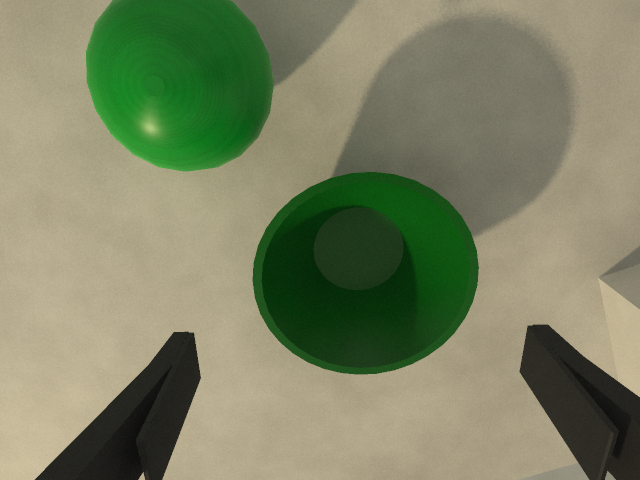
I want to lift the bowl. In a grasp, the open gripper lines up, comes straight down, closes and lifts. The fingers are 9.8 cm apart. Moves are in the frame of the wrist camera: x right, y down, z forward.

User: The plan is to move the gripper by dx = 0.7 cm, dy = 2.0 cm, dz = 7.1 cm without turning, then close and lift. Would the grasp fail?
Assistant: Yes
